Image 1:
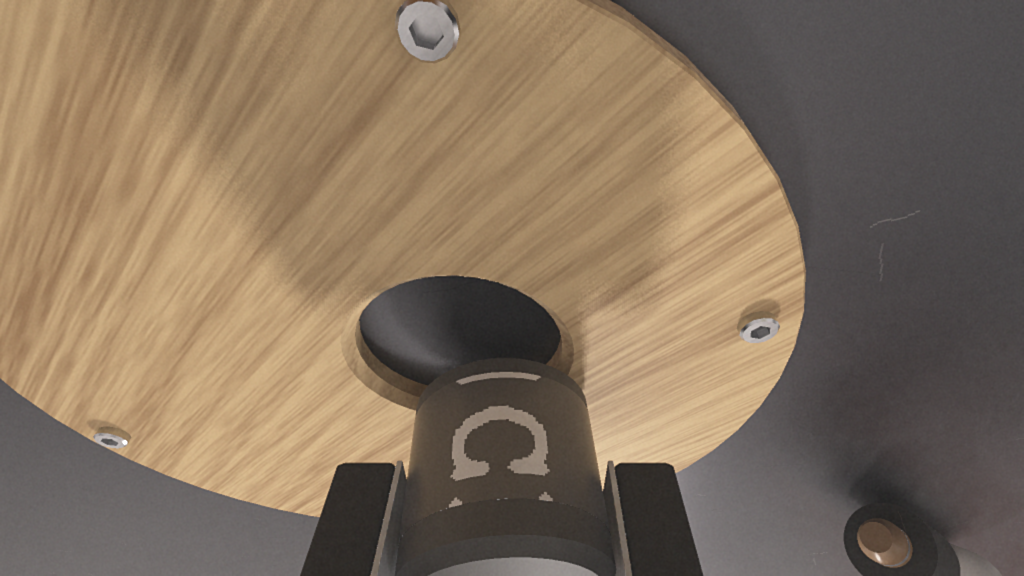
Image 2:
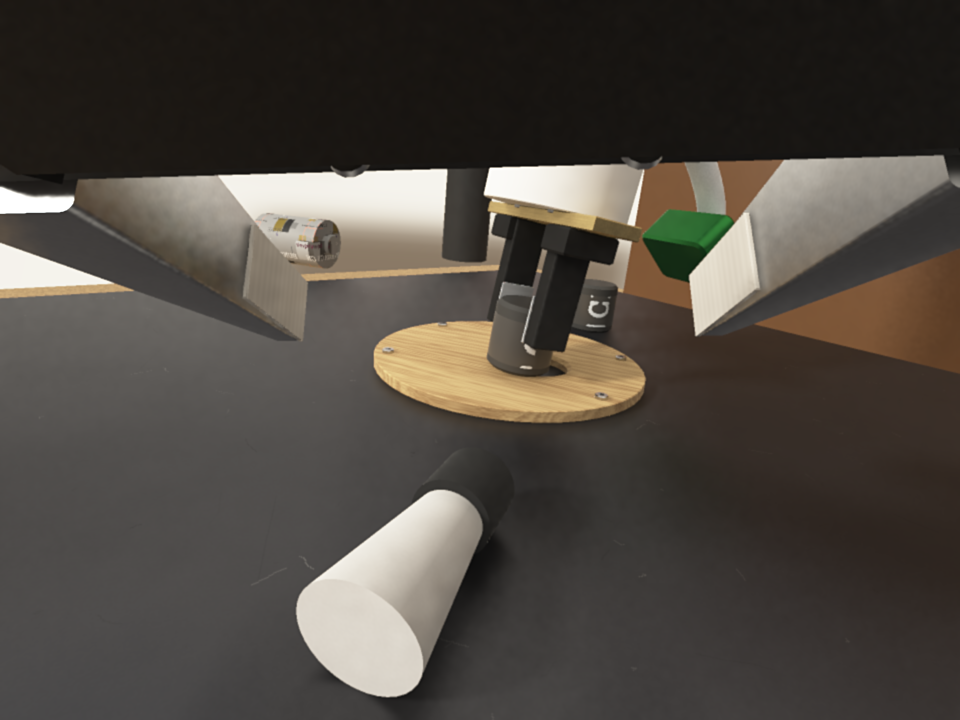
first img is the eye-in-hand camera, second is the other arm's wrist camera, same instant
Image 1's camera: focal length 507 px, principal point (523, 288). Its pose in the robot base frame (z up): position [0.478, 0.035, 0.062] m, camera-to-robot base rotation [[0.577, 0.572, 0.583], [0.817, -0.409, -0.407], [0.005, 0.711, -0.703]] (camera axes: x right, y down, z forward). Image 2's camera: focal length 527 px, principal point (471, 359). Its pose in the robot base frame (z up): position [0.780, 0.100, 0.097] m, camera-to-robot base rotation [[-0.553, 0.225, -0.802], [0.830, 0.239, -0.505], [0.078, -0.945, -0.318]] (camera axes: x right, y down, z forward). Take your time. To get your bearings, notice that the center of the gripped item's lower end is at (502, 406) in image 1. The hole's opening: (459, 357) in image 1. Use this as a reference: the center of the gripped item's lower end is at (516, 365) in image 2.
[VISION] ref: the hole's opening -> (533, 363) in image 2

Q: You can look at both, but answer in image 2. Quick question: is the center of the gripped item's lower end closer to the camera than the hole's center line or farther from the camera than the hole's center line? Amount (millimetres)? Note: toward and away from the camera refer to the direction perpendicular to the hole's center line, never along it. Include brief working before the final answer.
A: Image 2: leading end at (516, 365), hole at (533, 363)
Image 1: leading end at (502, 406), hole at (459, 357)
Let g be the gap along the axis, d the offset away from image 2's camera, and s the offset to the right in image 2
s ≈ -8.5 mm
In image 2 it looks -2.6 mm out along the axis: 0.95 g + 0.31 d = -2.6
In image 1 it looks 9.4 mm across the axis (right is positive): -0.94 d + 0.34 s = 9.4
Solving: g = 1.5 mm, d = -13.1 mm
Answer: Closer, 13.1 mm

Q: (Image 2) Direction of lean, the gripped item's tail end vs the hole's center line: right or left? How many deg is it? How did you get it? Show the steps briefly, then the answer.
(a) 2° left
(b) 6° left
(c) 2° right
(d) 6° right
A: Leading end at (516, 365)
30 mm back along its center line: (528, 310)
If it were straight, that would be at (523, 309)
The difference has a component of 5.7 px right
At about 1.99 px/mm, that's 5.7 / 1.99 = 2.9 mm
Its tail end leans asin(2.9 / 30) = 6° that way, so its leading end points left
Answer: d

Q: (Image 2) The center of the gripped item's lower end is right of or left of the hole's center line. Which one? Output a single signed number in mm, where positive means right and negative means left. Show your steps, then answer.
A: Leading end at (516, 365), hole at (533, 363)
Gap along the axis ≈ 1.7 mm
Pushed straight in, it lands at (516, 369)
Its miss has a component of 15.9 px left
Scale that way ≈ 1.88 px/mm
Offset = 15.9 / 1.88 = 8.5 mm
Answer: -8.5
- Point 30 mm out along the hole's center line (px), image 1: (441, 531)
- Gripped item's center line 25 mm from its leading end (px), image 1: (505, 535)
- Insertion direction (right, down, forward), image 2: [-0.08, 0.94, 0.32]
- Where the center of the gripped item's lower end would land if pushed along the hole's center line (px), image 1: (502, 399)
